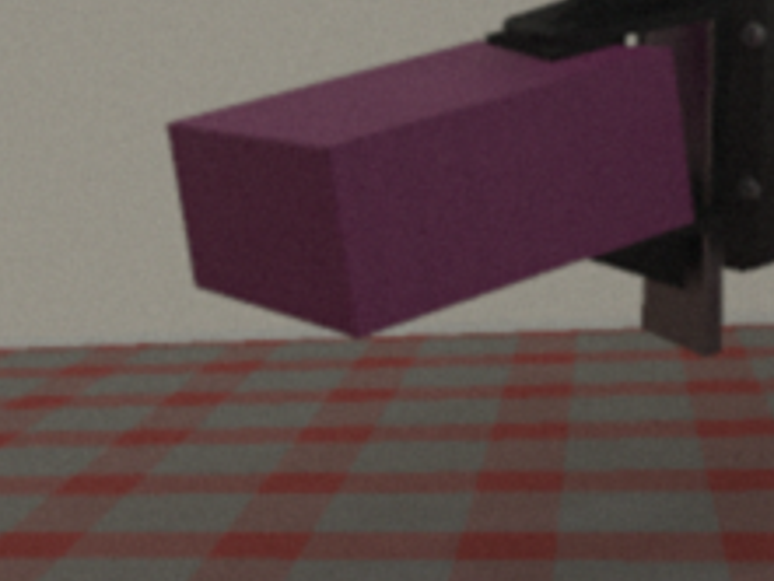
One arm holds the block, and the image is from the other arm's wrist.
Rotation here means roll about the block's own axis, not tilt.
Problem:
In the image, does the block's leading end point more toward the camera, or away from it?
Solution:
toward
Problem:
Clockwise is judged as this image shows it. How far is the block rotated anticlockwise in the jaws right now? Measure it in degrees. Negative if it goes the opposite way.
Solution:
+9
